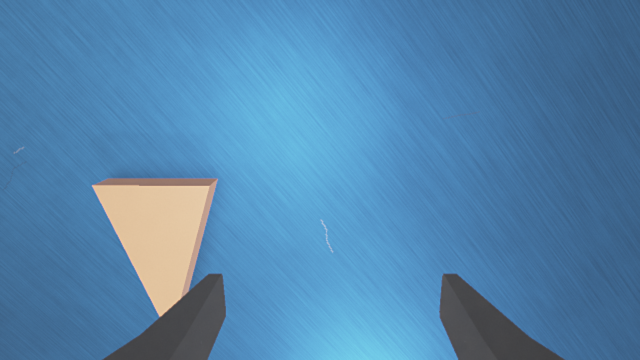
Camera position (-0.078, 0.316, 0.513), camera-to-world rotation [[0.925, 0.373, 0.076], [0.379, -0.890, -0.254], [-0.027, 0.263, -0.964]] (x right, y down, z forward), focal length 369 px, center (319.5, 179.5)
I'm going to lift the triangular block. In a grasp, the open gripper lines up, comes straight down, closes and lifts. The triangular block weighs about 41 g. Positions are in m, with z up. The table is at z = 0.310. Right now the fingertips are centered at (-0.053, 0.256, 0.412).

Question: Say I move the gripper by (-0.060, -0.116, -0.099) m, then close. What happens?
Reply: It's held firmly, and lifts cleanly.
